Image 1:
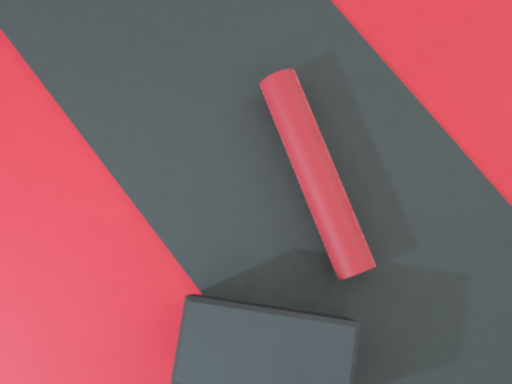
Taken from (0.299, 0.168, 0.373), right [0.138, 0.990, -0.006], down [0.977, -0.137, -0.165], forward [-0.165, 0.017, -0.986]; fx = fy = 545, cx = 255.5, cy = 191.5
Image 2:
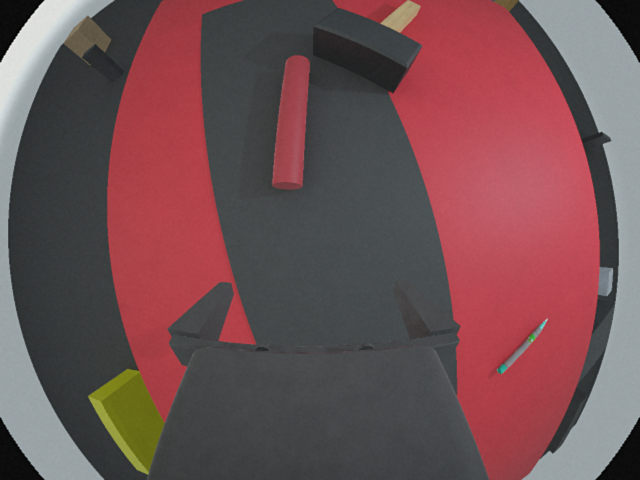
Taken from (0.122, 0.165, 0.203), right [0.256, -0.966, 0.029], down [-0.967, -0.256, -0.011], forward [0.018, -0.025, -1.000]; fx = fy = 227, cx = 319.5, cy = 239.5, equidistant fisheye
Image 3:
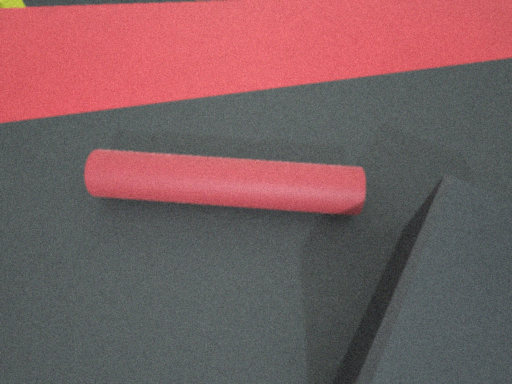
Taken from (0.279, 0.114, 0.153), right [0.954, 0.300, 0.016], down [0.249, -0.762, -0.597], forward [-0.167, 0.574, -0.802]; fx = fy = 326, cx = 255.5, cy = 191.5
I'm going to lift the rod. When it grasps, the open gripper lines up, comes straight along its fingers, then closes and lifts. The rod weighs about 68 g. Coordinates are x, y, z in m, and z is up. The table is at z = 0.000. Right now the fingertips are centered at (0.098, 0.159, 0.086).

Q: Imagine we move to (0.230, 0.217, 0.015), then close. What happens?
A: It's held firmly, and lifts cleanly.

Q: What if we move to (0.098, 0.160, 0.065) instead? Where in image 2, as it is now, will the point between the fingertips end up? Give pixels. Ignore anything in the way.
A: (311, 282)

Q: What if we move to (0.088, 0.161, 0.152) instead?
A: (295, 373)

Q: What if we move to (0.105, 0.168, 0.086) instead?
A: (299, 272)

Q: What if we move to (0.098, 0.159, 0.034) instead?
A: (313, 275)

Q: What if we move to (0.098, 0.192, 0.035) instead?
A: (270, 263)

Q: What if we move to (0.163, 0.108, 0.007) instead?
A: (387, 214)

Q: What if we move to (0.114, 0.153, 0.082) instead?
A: (331, 261)

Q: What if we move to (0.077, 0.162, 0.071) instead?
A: (300, 315)
